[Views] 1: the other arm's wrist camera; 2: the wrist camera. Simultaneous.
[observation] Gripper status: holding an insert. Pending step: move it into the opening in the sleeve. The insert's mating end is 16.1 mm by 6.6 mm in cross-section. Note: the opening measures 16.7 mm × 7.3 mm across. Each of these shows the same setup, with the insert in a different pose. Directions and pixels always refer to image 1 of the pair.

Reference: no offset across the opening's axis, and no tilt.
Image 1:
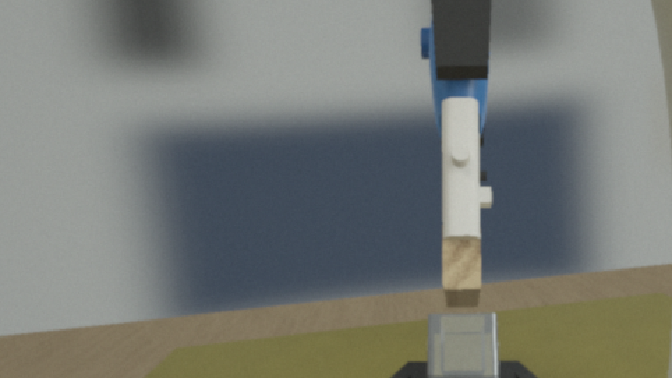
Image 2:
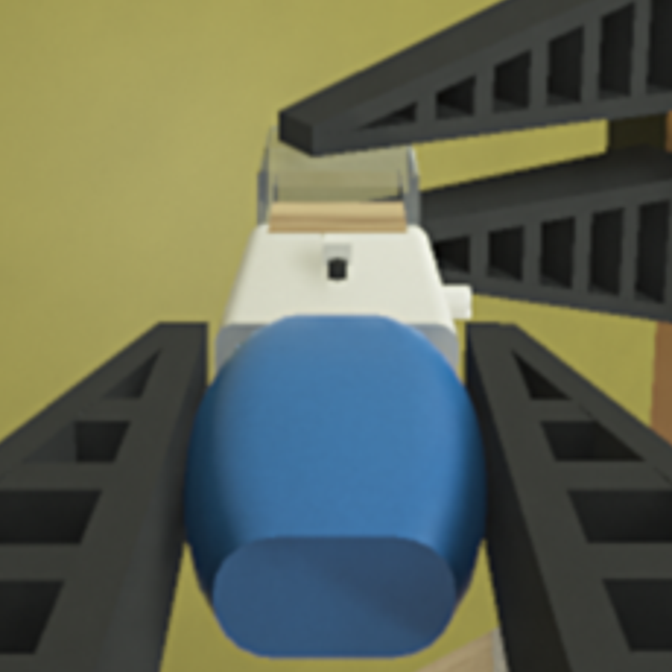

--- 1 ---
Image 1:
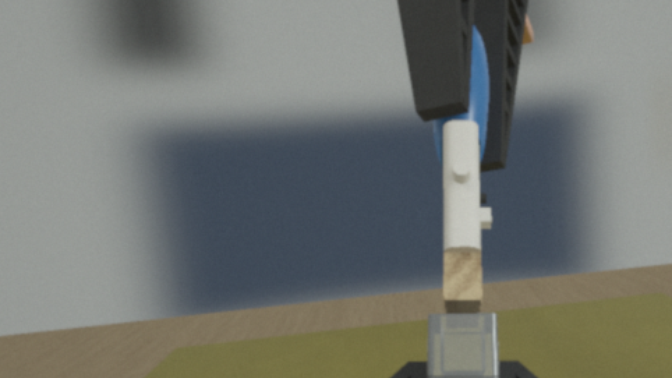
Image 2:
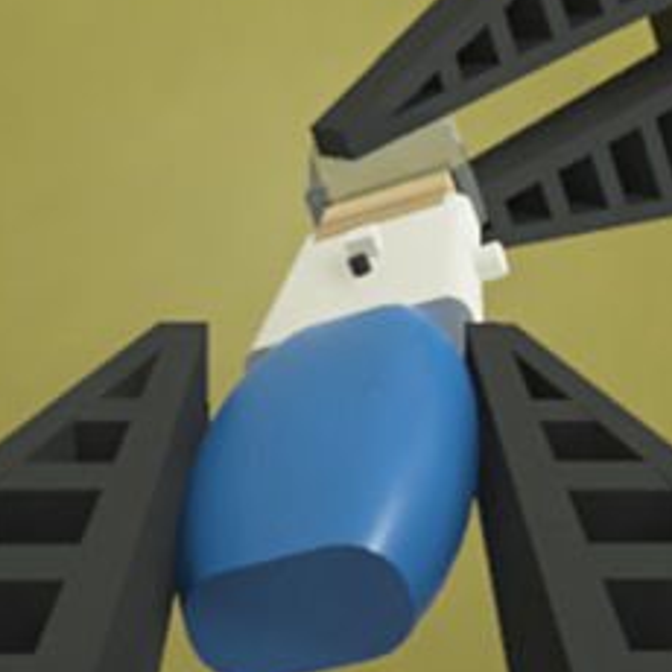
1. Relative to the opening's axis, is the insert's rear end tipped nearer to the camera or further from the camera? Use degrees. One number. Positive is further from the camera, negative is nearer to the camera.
8

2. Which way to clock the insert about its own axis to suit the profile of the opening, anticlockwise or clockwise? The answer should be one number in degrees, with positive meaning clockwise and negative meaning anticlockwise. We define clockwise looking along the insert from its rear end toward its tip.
1

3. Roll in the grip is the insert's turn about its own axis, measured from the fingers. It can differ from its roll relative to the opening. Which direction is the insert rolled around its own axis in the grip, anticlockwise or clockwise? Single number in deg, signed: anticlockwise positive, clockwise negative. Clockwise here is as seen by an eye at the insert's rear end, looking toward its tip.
21

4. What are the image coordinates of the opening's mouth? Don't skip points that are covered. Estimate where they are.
(462, 324)

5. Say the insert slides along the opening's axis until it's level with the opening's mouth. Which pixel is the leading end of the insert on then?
(462, 324)

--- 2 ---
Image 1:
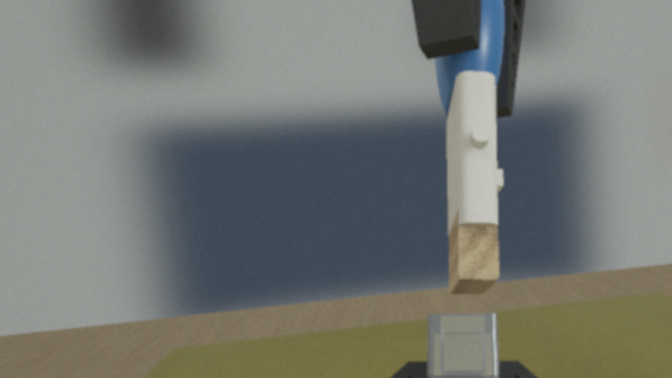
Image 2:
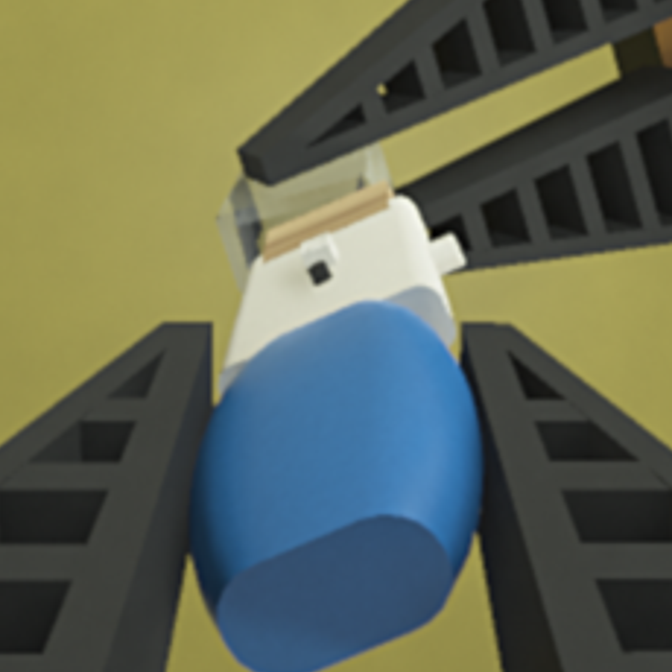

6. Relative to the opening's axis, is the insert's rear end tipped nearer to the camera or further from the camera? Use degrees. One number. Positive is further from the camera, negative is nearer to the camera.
-4

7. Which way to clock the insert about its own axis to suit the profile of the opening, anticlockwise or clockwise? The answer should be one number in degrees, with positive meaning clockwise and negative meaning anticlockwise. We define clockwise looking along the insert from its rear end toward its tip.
7

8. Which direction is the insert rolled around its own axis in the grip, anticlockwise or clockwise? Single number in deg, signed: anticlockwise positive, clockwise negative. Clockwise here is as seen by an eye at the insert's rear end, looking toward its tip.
25

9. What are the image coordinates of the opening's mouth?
(462, 324)

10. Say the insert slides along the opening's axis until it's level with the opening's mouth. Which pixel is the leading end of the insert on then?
(472, 318)

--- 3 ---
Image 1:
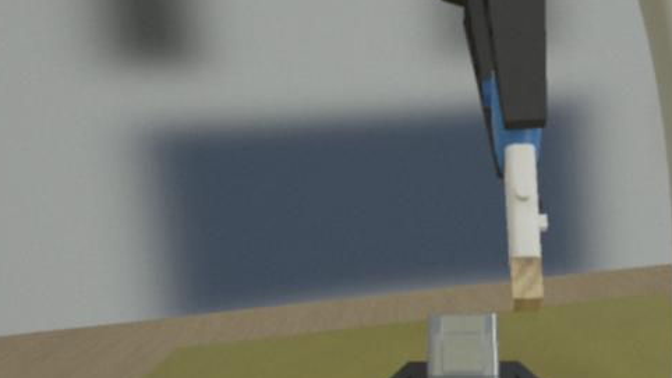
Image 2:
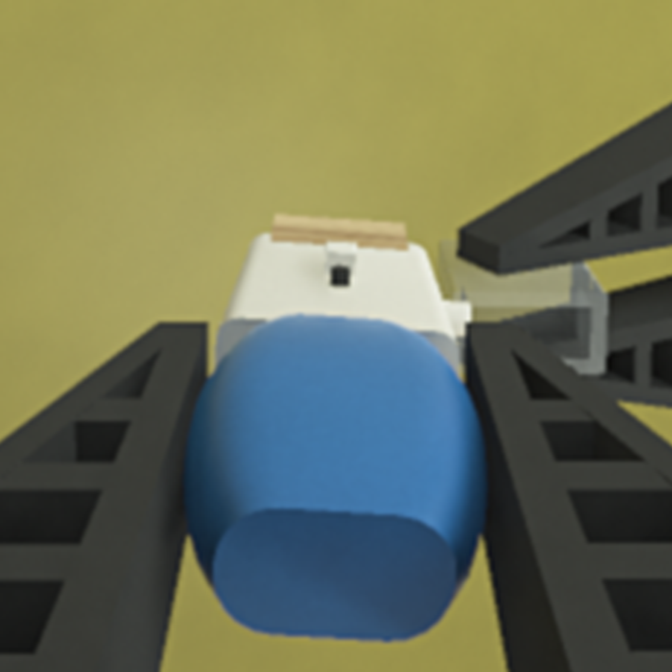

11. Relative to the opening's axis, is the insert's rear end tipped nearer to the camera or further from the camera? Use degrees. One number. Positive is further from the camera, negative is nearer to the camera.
0

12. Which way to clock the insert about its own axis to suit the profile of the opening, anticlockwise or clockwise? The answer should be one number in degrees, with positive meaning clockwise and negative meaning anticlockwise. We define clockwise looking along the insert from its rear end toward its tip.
-4

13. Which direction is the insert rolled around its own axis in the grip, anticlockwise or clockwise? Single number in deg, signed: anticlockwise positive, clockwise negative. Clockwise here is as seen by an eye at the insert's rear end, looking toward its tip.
-4

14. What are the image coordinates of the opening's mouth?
(462, 324)

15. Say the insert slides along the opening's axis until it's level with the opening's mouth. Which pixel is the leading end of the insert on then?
(528, 344)

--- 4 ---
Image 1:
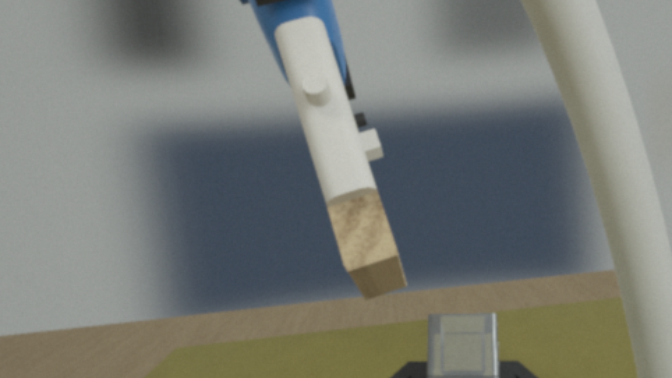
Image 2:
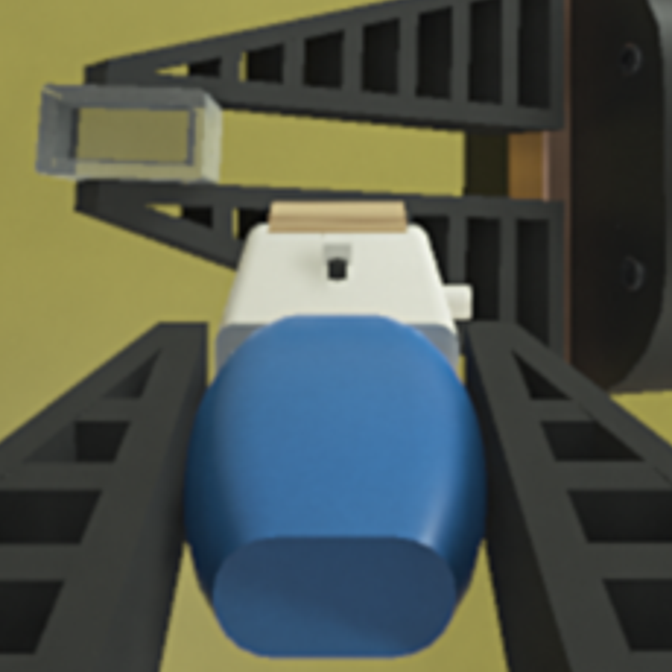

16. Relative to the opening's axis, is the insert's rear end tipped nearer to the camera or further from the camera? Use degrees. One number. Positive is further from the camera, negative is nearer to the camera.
2

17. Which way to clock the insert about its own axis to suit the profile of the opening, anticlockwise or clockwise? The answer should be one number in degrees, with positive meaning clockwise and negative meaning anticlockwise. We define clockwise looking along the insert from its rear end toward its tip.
2

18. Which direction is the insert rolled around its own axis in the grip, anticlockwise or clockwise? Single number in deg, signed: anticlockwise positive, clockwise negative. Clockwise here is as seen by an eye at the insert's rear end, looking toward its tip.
0

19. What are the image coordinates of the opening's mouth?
(462, 324)

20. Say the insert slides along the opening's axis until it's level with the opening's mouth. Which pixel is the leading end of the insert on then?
(379, 289)
